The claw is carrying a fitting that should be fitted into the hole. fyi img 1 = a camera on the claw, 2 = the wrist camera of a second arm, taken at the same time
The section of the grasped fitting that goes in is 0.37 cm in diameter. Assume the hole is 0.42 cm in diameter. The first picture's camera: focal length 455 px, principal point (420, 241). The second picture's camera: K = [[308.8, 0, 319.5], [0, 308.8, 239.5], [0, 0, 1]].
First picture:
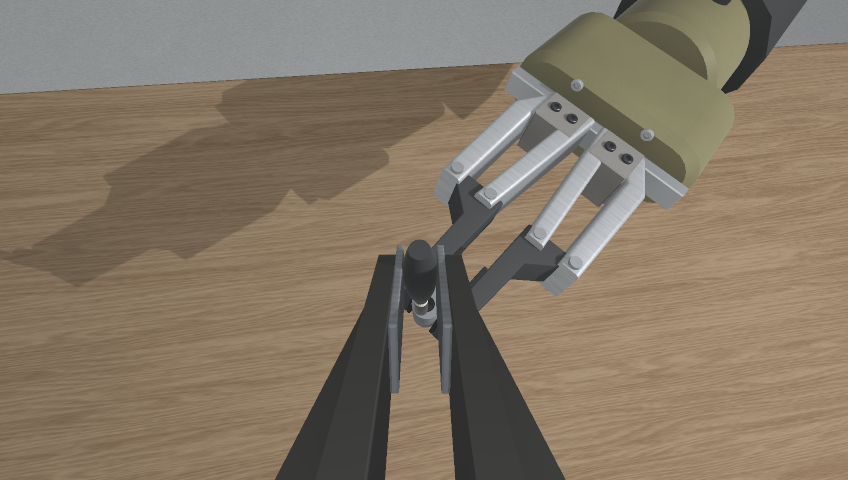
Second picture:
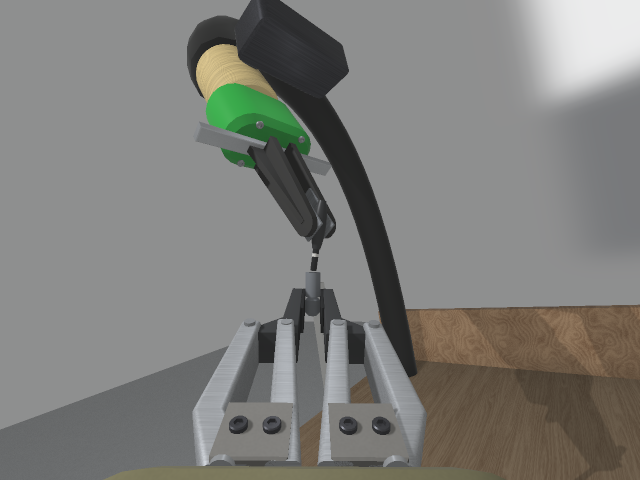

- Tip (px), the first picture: (421, 309)
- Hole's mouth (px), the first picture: (426, 303)
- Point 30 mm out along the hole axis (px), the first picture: (428, 282)
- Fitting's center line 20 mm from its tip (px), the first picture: (420, 284)
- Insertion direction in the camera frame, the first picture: [0.00, 0.29, 0.96]
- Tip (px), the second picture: (313, 270)
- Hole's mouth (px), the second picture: (313, 272)
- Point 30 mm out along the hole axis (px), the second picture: (314, 219)
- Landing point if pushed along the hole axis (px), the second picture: (313, 272)
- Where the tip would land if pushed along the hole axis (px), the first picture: (421, 309)

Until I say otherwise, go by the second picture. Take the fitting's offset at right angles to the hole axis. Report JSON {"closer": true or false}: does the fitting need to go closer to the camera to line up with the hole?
{"closer": true}

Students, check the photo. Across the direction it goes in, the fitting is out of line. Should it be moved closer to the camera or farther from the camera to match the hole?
Closer

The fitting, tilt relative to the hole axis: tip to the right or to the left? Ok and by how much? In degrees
6° left

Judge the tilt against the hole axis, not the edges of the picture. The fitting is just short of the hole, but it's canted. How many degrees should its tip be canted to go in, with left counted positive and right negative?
-6°

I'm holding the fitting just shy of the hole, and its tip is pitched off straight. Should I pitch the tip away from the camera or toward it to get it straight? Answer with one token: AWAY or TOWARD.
TOWARD

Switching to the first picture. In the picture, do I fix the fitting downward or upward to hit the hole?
Fix it upward in the picture.

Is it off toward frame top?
No
